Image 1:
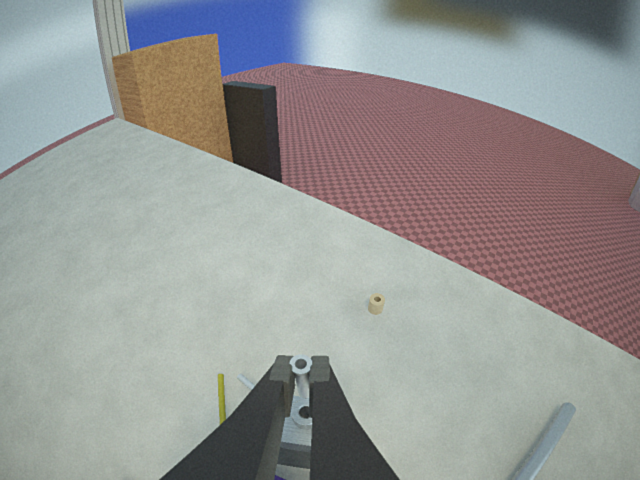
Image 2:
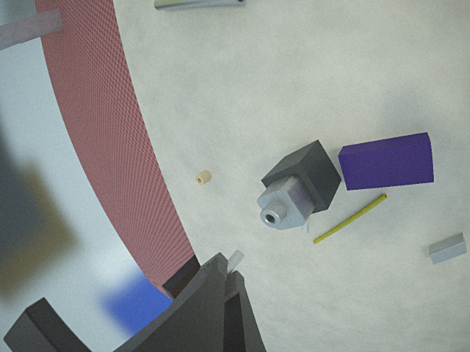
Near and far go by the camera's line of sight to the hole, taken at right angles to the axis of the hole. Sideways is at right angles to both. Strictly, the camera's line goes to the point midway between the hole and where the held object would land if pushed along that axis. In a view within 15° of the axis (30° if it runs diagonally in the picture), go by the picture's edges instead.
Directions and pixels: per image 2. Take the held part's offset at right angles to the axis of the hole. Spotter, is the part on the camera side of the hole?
Yes

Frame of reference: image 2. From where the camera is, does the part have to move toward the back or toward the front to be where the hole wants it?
back
